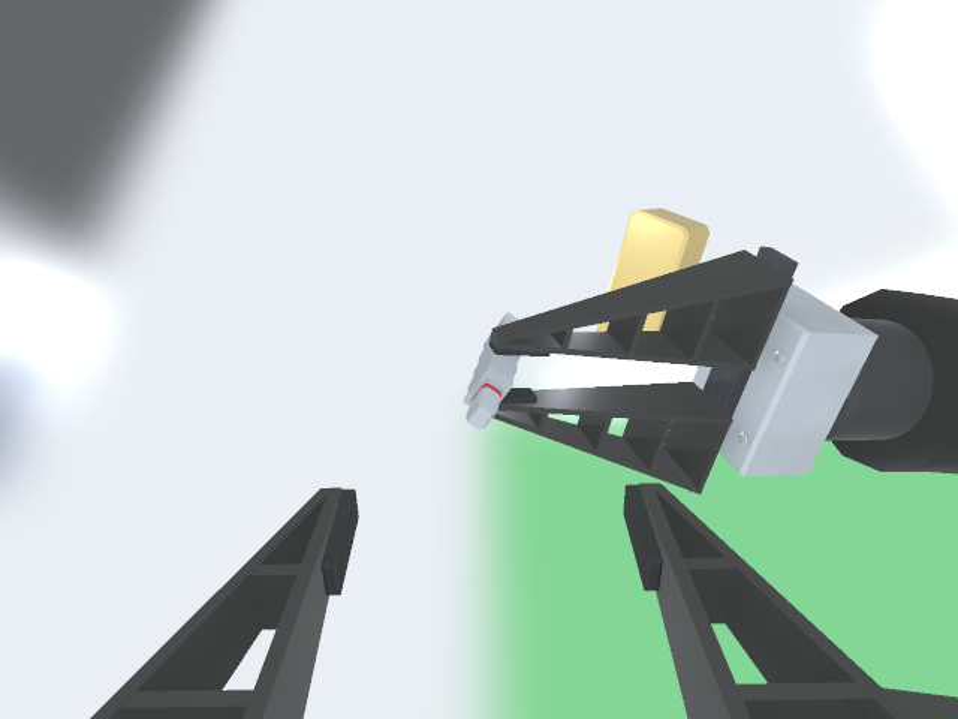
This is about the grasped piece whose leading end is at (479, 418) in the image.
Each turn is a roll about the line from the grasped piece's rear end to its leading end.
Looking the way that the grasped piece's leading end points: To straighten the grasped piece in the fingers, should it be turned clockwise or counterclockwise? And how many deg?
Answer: clockwise, 21°
